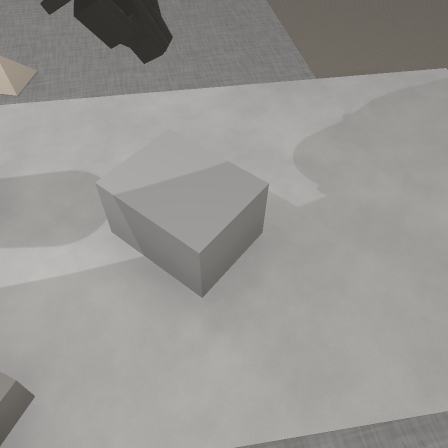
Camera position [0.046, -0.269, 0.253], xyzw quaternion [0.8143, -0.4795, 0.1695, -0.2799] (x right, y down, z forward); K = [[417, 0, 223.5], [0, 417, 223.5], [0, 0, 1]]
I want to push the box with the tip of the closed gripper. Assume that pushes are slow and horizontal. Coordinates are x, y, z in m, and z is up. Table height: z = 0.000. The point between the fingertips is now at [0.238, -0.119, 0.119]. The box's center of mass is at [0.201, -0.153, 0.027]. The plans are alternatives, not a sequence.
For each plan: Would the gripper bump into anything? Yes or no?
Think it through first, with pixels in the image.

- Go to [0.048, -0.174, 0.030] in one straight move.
Path of the gripper's tip: [158, 49] to [53, 430]
Height above the table: 0.119 m to 0.030 m
Nothing is in the way.
Answer: No

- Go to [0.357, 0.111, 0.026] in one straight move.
Path of the gripper's tip: [158, 49] to [56, 26]
Height above the table: 0.119 m to 0.026 m
Nothing is in the way.
Answer: No
